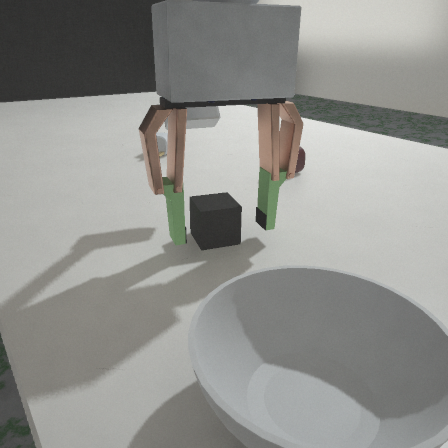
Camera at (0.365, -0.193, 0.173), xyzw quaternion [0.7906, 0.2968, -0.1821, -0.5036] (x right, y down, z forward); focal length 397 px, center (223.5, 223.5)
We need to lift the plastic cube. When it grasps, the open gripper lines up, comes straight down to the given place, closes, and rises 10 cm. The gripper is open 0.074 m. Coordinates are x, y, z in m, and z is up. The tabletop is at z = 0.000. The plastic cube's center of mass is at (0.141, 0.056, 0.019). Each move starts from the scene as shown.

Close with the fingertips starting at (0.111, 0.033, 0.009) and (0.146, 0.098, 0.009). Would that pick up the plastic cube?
Yes

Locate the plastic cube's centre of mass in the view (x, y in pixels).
(214, 220)

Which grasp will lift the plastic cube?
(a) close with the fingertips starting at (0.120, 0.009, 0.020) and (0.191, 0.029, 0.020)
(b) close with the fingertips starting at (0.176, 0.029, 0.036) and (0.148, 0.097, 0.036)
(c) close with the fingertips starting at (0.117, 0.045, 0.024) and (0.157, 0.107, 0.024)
(c)

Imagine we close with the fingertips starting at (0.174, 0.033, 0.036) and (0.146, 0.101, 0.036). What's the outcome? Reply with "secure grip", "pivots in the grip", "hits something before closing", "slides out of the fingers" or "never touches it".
slides out of the fingers

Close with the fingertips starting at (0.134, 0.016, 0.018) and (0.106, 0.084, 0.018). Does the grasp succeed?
No

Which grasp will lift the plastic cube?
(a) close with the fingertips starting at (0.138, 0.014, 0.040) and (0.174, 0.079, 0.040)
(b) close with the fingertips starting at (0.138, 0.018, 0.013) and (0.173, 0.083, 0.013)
(b)

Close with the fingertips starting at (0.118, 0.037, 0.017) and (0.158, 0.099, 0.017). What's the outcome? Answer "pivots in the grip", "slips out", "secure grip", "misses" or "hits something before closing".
secure grip
